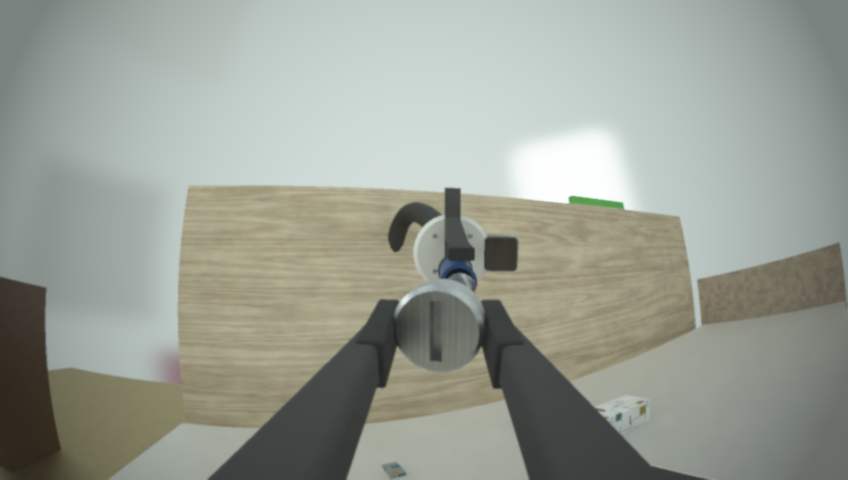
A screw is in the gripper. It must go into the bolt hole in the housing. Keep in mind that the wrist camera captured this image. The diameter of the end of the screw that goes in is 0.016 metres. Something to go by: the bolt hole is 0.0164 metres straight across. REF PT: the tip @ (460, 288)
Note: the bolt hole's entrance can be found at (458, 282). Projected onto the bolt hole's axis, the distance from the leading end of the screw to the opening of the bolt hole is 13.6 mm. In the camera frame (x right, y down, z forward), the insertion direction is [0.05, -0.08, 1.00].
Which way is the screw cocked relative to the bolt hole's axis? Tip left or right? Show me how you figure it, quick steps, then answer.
Tip at (460, 288)
50 mm back along its center line: (444, 318)
If it were straight, that would be at (469, 318)
The difference has a component of 25.1 px left
At about 2.77 px/mm, that's 25.1 / 2.77 = 9.1 mm
Its rear end leans asin(9.1 / 50) = 10° that way, so its tip points right
Answer: right
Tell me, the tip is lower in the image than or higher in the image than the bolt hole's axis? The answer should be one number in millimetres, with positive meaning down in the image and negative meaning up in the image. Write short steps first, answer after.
Tip at (460, 288), bolt hole at (458, 282)
Gap along the axis ≈ 13.6 mm
Pushed straight in, it lands at (458, 282)
Its miss has a component of 0.2 px up in the image
Scale that way ≈ 1.77 px/mm
Offset = 0.2 / 1.77 = 0.1 mm
Answer: -0.1
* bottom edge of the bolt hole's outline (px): (458, 297)
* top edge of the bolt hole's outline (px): (459, 268)
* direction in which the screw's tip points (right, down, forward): [0.23, -0.07, 0.97]
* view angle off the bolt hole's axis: 12 degrees
